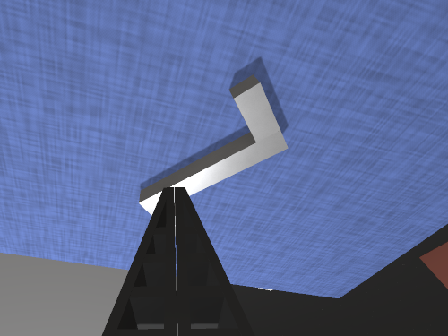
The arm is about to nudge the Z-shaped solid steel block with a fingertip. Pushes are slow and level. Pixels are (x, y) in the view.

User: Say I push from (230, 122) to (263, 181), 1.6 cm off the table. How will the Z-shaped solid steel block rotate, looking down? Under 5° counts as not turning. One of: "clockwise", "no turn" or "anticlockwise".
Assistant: clockwise
